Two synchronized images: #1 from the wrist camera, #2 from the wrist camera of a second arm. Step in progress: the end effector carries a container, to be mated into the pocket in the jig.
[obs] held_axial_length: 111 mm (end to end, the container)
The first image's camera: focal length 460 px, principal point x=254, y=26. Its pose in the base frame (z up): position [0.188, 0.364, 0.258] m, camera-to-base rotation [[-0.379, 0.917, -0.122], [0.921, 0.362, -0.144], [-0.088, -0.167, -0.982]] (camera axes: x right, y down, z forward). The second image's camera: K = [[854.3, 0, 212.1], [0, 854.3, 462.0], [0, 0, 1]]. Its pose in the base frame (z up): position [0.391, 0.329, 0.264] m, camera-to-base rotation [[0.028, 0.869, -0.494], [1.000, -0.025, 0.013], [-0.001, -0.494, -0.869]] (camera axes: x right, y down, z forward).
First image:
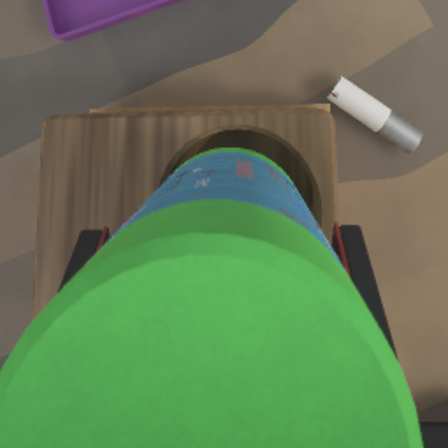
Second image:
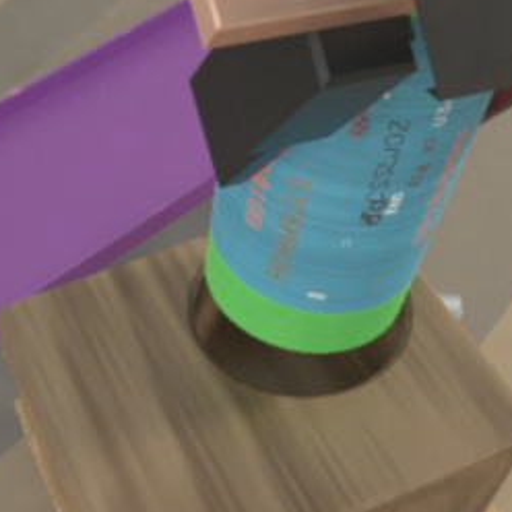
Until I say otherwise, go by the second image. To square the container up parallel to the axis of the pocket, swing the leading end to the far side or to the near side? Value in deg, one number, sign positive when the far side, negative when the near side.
+3
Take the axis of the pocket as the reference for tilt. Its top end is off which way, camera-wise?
Away from the camera.
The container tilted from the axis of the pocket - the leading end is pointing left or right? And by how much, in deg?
6° left
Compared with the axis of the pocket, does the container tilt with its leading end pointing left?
Yes
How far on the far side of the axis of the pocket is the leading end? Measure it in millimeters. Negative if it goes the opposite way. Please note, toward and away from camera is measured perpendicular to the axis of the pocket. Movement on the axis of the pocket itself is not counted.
-2.3
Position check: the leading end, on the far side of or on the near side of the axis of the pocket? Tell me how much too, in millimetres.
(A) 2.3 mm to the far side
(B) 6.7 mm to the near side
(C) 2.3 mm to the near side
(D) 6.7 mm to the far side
C
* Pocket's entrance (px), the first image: x=237, y=210
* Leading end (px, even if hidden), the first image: x=229, y=224
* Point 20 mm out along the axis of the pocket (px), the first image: x=229, y=223
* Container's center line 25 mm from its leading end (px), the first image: x=226, y=246
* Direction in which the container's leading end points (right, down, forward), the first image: [-0.02, 0.16, 0.99]
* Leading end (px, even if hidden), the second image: x=303, y=279
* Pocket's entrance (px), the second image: x=299, y=304
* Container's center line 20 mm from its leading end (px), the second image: x=318, y=222
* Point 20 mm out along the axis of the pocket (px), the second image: x=306, y=255
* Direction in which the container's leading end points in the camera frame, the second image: [-0.11, 0.52, 0.85]
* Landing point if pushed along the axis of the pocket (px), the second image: x=299, y=311
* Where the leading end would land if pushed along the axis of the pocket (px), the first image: x=234, y=215
